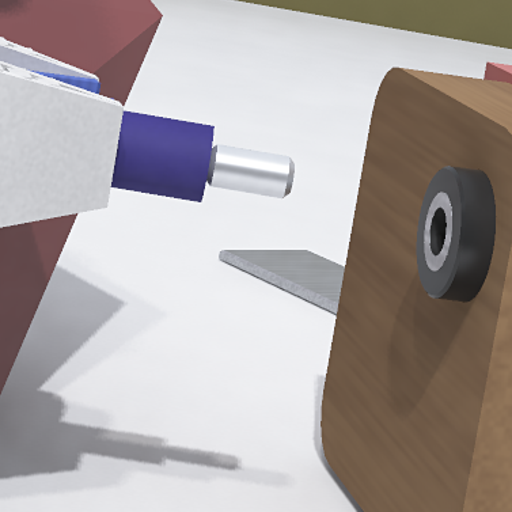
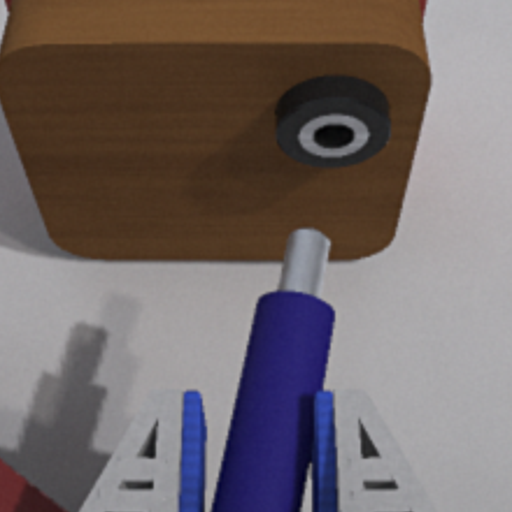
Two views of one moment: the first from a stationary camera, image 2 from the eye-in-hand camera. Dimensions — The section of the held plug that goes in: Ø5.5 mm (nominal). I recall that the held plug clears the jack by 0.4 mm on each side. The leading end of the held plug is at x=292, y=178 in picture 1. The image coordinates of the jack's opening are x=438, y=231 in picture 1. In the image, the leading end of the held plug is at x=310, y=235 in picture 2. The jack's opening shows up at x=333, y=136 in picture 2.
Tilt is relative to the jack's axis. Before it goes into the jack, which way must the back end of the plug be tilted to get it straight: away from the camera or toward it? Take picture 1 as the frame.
The back end must be tilted 11° toward the camera.

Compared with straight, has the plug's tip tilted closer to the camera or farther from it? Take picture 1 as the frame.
Closer to the camera.

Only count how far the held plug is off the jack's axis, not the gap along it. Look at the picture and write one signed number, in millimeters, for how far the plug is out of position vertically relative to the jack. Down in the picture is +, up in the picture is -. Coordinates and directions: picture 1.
-4.4 mm

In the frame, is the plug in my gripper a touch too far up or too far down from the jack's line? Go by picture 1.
up

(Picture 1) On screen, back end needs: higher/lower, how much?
Lower, 3°

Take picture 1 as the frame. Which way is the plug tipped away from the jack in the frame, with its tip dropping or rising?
dropping

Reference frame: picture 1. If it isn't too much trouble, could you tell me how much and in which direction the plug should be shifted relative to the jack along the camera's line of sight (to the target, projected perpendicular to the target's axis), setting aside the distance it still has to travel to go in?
3.5 mm toward the camera
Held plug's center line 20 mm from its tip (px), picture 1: x=138, y=152
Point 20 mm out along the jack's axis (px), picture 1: x=288, y=213
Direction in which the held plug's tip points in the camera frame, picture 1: [0.98, 0.17, 0.03]
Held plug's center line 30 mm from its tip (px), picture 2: x=267, y=453
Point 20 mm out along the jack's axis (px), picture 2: x=340, y=255
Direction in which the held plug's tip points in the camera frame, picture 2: [0.19, -0.78, 0.59]
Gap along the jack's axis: 19.1 mm
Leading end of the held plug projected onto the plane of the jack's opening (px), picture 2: x=305, y=120
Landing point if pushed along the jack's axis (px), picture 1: x=432, y=196

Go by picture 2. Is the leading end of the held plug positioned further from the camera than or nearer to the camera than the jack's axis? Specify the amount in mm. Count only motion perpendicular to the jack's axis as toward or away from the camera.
Nearer, 4.0 mm

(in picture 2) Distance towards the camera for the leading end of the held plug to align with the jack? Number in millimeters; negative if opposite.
-4.0
